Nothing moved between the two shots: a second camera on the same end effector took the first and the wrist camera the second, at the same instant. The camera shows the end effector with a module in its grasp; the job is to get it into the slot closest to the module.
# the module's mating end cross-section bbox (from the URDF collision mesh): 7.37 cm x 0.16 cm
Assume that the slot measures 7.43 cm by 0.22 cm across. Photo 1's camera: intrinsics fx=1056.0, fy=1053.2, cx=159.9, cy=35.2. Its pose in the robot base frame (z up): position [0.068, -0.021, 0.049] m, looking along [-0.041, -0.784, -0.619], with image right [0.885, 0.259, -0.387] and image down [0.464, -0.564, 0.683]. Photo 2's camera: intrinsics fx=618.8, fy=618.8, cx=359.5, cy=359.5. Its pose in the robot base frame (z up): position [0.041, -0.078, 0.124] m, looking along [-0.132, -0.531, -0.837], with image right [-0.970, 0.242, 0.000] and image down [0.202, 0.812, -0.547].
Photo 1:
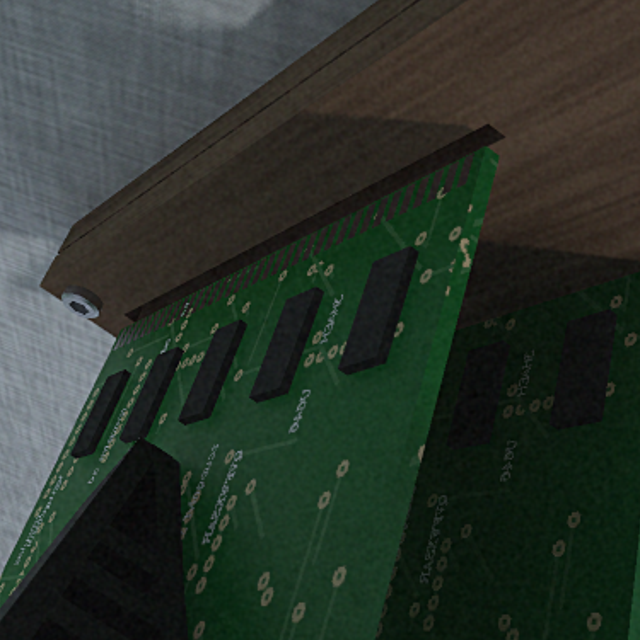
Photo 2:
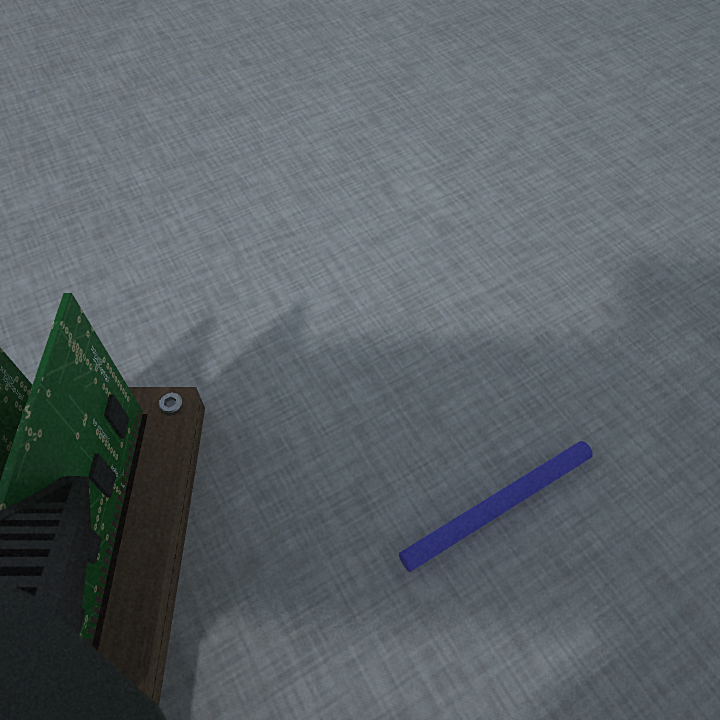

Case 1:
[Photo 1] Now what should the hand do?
It's lined up and straight, so slide it straight in.
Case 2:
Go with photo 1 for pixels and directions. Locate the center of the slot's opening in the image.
(270, 246)
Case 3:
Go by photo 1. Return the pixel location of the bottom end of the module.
(267, 261)
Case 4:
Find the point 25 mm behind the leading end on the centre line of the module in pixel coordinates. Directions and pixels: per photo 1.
(184, 462)
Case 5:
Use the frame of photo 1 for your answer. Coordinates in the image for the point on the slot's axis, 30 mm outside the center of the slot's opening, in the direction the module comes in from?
(172, 490)
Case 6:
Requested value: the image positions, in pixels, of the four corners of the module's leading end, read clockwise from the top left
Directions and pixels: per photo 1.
(126, 325), (474, 150), (487, 160), (135, 331)
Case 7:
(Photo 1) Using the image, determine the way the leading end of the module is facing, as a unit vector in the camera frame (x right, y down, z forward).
[0.39, -0.68, 0.62]
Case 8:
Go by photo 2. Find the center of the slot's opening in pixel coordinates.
(111, 561)
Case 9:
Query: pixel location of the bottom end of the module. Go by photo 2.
(107, 560)
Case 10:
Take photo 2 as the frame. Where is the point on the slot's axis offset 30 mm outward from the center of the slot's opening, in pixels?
(56, 516)
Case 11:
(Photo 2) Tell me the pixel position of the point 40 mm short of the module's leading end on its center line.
(26, 493)
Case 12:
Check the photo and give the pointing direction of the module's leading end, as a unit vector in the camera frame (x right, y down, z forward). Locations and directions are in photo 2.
[-0.01, 0.55, 0.84]
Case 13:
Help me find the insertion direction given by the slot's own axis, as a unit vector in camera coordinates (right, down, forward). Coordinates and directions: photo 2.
[0.00, 0.55, 0.84]
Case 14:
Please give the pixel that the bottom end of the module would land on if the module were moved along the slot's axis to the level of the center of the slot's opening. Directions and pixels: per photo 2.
(110, 562)
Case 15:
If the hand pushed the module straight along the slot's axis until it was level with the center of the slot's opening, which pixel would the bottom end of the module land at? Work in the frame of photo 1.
(272, 247)
